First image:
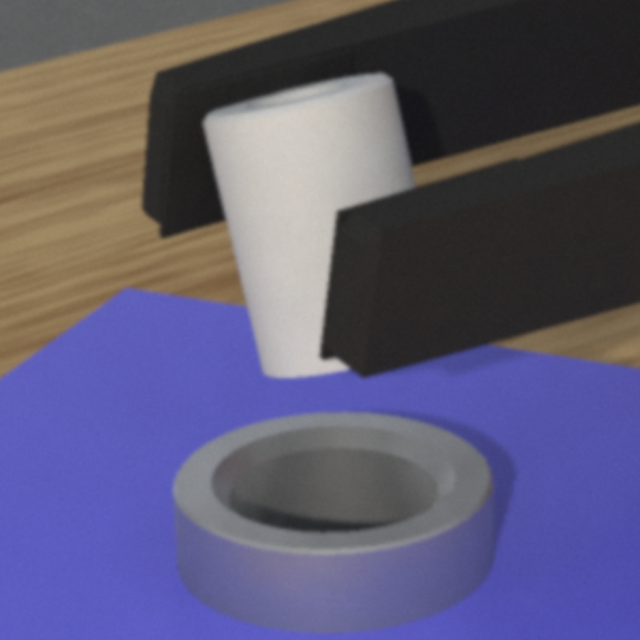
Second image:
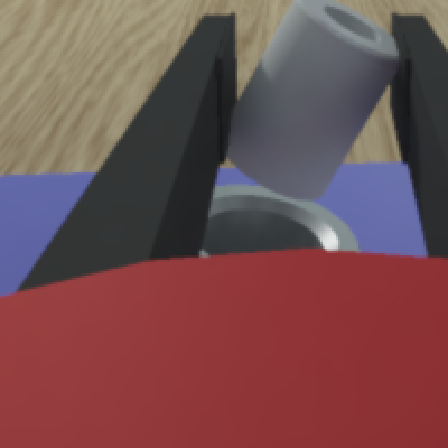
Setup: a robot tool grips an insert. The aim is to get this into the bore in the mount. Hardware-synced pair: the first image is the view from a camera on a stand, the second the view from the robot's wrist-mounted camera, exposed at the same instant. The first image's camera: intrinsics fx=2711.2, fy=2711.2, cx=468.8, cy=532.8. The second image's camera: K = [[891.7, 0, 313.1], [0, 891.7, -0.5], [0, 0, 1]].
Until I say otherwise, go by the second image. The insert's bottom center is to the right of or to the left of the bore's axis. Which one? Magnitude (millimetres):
Left, 1.2 mm
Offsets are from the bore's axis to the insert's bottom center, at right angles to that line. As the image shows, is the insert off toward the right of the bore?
No
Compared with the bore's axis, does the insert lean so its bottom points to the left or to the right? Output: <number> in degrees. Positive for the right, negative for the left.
-17
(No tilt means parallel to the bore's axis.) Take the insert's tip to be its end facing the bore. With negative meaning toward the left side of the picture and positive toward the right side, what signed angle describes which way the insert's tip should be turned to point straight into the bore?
+17°
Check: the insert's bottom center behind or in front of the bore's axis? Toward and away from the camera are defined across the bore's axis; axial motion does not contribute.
In front
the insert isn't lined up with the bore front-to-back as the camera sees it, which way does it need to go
back, away from the camera
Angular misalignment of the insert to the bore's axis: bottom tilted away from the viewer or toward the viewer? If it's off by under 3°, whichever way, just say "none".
none
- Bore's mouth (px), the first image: (333, 477)
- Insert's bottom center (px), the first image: (355, 350)
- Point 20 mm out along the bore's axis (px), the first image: (327, 308)
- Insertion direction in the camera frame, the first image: [0.01, 0.89, 0.46]
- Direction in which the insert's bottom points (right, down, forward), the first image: [0.21, 0.95, 0.25]
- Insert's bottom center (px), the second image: (271, 162)
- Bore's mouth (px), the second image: (264, 233)
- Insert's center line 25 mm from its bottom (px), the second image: (343, 38)
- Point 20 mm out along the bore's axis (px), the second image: (285, 130)
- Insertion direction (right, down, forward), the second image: [-0.20, 0.95, 0.26]
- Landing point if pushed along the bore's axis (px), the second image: (256, 239)
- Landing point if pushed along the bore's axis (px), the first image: (358, 474)
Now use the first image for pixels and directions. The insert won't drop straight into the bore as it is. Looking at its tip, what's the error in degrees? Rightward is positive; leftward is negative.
+11°
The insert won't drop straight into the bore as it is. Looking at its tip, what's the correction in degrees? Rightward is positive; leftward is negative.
-11°
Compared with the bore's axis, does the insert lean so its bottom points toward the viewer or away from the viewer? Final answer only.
Toward
